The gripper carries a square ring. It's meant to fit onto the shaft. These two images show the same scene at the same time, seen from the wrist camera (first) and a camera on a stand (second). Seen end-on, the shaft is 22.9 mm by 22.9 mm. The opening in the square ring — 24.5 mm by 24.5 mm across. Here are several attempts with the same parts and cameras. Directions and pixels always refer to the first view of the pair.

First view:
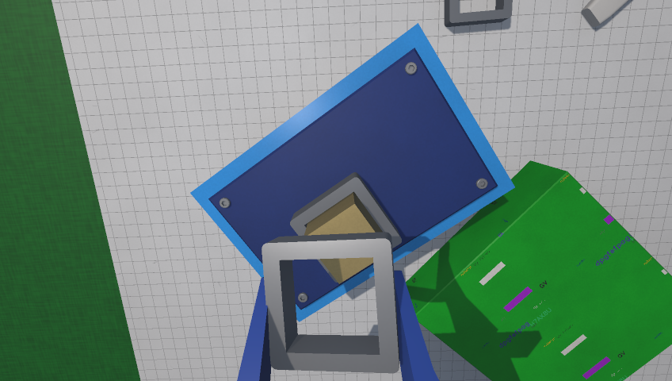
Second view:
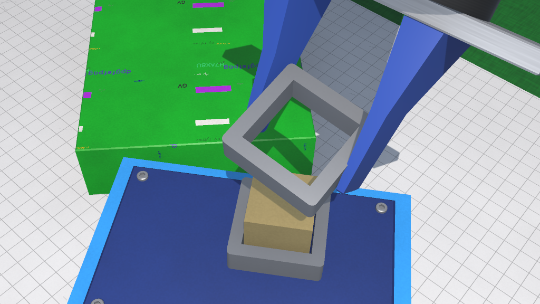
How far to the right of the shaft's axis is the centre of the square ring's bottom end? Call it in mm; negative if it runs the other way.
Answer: -3.5

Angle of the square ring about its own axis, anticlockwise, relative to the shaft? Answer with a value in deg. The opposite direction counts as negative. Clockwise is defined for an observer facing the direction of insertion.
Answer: -29.9

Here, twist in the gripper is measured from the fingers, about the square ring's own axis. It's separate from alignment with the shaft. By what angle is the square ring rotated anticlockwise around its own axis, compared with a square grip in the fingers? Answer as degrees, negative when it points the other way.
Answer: 1.8

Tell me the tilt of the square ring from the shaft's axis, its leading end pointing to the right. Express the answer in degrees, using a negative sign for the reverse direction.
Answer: 9.6

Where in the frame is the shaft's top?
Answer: [346, 245]

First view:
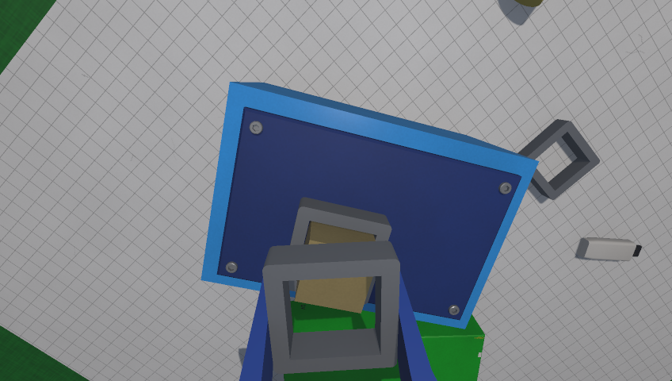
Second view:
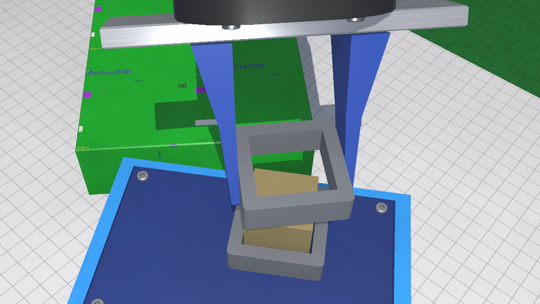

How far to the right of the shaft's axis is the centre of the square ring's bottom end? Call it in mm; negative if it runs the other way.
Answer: -1.4

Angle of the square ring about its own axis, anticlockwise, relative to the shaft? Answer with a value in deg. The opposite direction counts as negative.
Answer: 15.9

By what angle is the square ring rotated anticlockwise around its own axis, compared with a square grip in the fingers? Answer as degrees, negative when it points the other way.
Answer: 0.0

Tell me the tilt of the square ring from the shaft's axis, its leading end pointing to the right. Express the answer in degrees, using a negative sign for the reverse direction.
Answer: 0.0

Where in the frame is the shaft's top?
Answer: [336, 278]

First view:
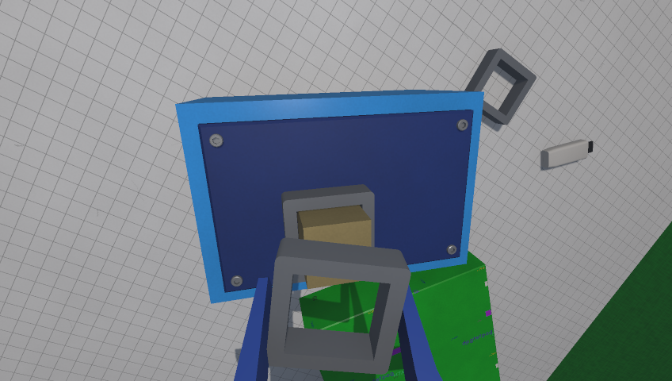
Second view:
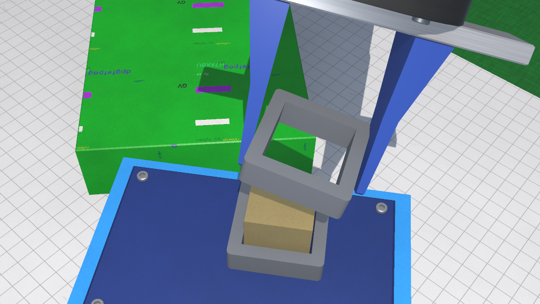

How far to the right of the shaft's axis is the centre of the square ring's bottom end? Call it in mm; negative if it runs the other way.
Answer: -6.0

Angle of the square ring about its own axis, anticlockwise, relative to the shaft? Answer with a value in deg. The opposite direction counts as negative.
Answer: -9.8

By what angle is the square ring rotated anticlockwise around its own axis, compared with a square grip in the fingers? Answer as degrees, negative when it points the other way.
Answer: -9.8

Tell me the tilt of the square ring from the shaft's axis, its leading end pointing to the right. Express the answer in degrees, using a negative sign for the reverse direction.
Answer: 9.8

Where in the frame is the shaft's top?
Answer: [339, 254]

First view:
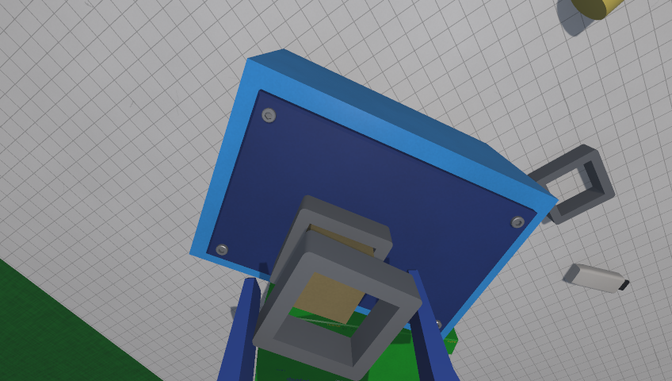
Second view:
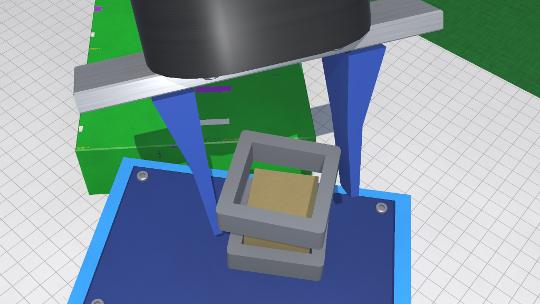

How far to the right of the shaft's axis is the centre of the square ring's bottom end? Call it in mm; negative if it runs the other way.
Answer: 2.2

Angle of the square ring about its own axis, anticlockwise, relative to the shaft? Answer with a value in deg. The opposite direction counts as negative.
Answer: -4.8

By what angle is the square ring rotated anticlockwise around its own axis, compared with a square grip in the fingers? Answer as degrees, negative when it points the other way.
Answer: -30.1

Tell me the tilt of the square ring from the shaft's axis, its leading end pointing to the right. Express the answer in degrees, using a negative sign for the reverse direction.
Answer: -2.5

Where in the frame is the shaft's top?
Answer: [327, 289]

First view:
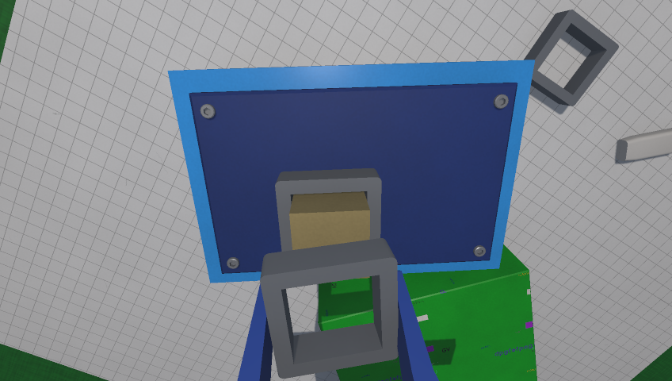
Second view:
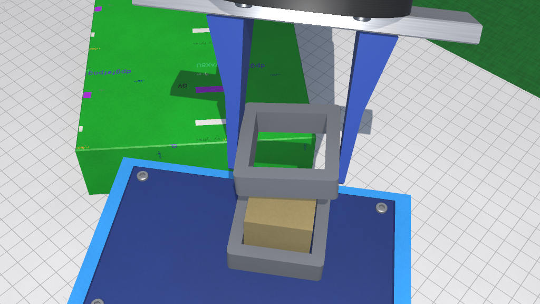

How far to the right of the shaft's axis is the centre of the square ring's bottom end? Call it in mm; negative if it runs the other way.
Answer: -0.7

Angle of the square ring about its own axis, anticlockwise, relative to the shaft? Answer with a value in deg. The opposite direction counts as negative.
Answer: 2.8

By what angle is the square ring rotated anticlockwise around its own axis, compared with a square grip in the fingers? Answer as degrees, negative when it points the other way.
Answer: 2.8

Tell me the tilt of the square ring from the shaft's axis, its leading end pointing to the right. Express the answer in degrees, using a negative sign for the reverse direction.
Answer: -5.1

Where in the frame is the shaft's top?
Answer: [331, 247]

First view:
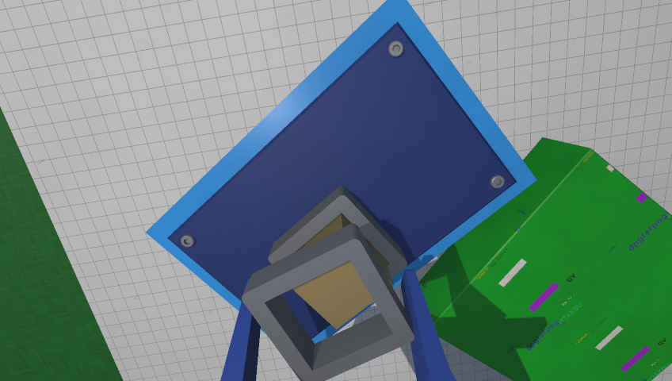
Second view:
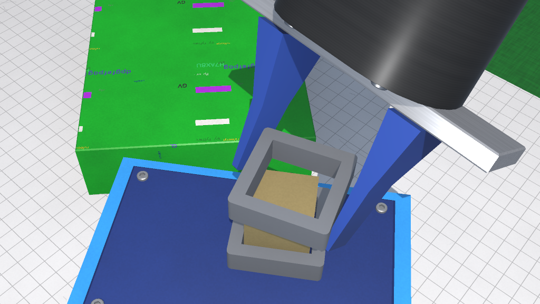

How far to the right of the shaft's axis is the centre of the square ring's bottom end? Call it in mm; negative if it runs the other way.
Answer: -2.7

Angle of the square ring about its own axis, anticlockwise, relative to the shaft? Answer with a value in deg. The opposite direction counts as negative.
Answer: -13.1

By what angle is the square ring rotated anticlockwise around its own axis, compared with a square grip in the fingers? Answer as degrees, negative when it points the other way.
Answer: 26.8

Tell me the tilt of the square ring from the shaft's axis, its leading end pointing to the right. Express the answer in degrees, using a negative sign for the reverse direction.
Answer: 0.9

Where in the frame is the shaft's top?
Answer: [339, 283]
